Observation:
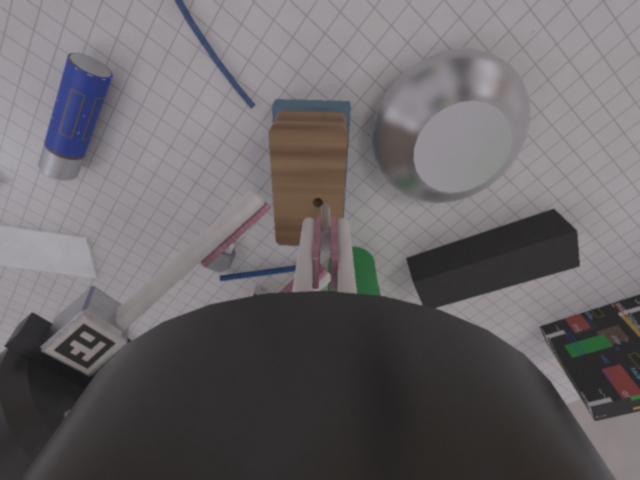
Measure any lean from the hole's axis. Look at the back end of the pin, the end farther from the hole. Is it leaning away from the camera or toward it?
Toward it
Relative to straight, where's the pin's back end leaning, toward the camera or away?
It's leaning toward the camera.
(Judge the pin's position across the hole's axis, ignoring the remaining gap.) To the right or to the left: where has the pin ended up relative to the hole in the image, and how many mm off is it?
To the right, 3.6 mm
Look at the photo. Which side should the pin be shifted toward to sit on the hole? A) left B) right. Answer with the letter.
A
